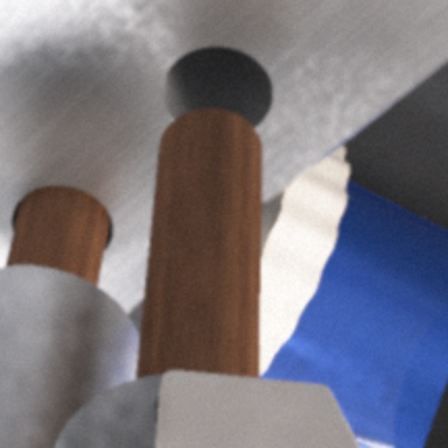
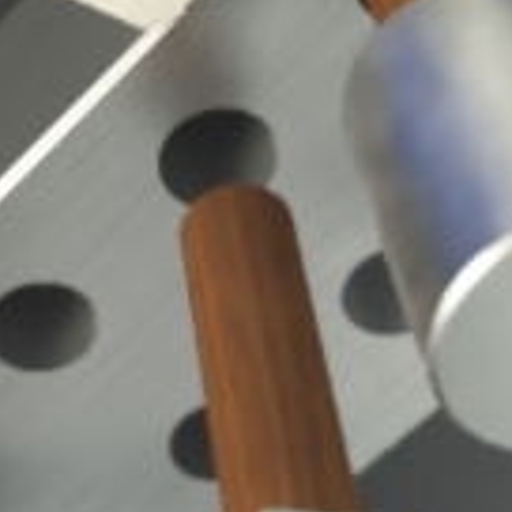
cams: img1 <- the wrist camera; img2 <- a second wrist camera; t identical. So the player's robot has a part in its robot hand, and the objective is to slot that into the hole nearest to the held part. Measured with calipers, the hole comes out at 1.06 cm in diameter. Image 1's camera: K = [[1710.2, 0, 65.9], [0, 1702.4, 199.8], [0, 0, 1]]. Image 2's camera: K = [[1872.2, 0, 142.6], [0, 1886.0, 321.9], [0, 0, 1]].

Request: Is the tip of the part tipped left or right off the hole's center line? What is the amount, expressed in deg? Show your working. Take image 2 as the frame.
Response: Tip at (236, 230)
20 mm back along its center line: (268, 396)
If it were straight, that would be at (277, 391)
The difference has a component of 10.0 px left
At about 13.5 px/mm, that's 10.0 / 13.5 = 0.7 mm
Its tail end leans asin(0.7 / 20) = 2° that way, so its tip points right
=> 2° right
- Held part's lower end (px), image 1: (210, 151)
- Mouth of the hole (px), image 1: (217, 93)
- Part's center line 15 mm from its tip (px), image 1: (204, 250)
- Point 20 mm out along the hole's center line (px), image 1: (203, 219)
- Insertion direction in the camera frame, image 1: [0.13, -0.60, 0.79]
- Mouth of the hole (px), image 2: (218, 160)
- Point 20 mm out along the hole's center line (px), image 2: (255, 305)
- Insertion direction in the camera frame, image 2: [-0.11, -0.63, 0.77]
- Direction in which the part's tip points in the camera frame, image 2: [-0.08, -0.65, 0.76]
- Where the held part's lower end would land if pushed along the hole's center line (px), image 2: (219, 161)
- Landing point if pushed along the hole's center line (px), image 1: (217, 91)
